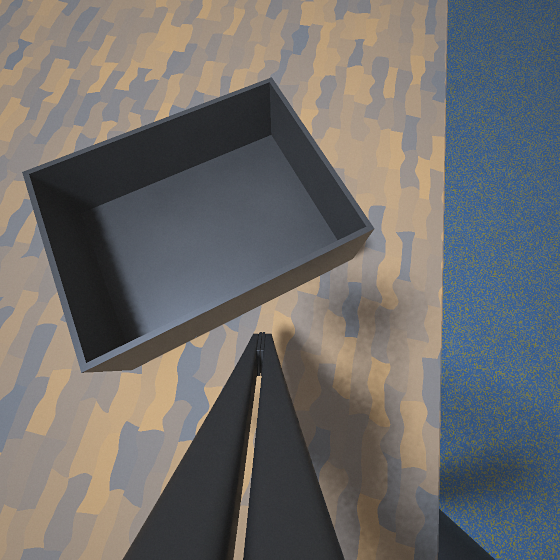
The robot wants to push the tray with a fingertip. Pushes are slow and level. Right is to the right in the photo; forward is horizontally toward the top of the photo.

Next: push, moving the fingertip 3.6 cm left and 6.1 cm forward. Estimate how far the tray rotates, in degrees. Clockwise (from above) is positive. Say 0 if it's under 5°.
0

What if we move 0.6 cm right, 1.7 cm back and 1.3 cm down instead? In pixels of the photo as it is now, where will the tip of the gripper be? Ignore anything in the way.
[273, 372]

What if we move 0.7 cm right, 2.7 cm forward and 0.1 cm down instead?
[274, 301]
